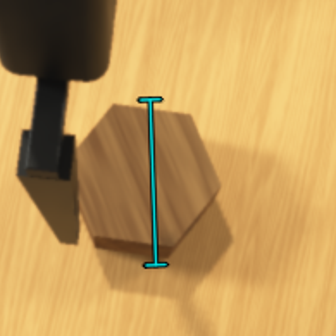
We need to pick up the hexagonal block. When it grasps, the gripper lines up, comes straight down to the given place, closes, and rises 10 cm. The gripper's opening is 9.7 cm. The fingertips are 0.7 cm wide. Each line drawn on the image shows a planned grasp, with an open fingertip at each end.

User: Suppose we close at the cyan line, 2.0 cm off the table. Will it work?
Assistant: Yes
